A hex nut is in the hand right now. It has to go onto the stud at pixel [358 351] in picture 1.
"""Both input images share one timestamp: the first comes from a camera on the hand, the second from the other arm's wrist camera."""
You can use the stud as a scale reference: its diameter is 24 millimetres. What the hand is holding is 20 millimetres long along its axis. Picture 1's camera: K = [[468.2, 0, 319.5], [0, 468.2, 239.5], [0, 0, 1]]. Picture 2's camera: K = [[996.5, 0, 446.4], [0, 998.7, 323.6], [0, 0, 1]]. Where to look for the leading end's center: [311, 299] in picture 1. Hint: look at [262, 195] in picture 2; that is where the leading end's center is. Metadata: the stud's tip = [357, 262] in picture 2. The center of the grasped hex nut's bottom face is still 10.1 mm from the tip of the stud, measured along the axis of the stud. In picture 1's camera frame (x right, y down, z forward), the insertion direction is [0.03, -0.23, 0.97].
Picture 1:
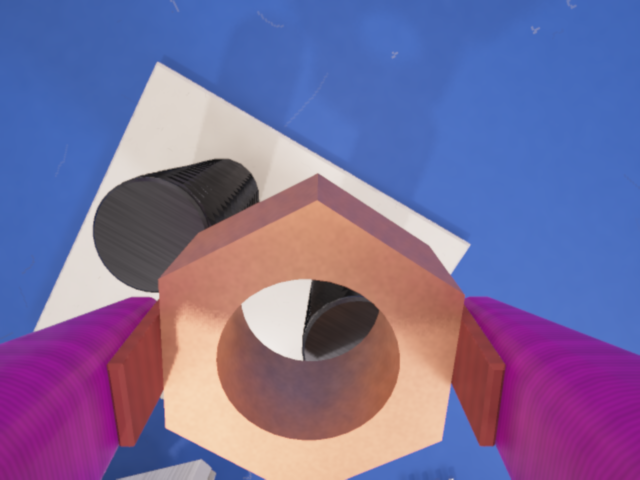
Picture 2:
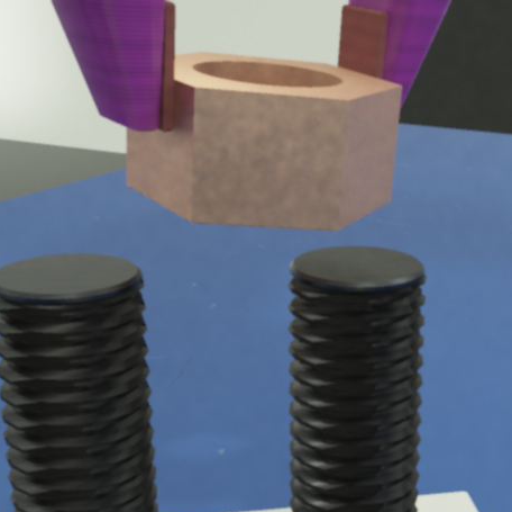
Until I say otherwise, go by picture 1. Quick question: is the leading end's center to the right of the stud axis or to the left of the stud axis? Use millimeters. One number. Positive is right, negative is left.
-9

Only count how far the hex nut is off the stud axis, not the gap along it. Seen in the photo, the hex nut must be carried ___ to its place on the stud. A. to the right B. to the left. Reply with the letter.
A

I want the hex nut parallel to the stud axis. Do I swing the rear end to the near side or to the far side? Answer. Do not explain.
near side

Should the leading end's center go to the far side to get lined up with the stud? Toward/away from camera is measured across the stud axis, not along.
yes

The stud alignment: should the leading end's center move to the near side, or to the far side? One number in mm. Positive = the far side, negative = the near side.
+15

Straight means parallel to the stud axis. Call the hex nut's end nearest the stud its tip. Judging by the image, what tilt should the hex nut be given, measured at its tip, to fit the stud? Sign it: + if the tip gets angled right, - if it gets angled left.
2°
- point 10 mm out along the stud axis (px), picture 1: [361, 377]
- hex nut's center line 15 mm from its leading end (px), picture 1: [309, 343]
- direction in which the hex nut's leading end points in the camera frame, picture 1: [0.00, -0.30, 0.95]
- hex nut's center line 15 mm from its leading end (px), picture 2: [266, 106]
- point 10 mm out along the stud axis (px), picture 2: [358, 205]
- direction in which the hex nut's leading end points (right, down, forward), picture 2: [-0.12, 0.92, 0.36]
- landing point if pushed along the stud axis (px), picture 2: [263, 252]
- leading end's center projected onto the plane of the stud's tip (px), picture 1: [313, 281]
